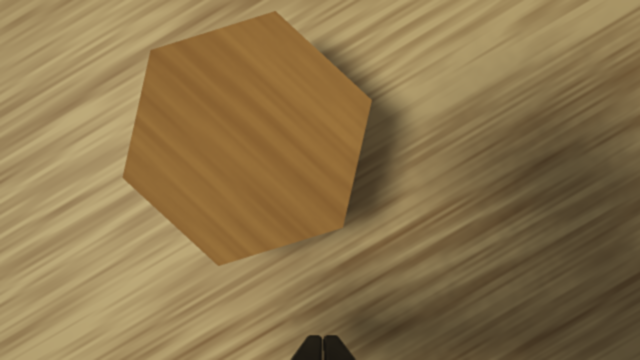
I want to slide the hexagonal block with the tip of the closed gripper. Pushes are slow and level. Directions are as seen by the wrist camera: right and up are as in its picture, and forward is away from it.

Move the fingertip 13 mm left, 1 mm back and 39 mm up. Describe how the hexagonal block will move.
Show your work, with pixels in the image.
The push goes from [322, 354] to [273, 202].
In the image, it goes mostly up.
The center of mass is at [256, 143]. Projected to the push's height, it's at [251, 141].
The push's line passes through the center of mass.
Pushing up, through the center of mass, slides it with almost no turn.
Answer: It slides along with almost no turn.
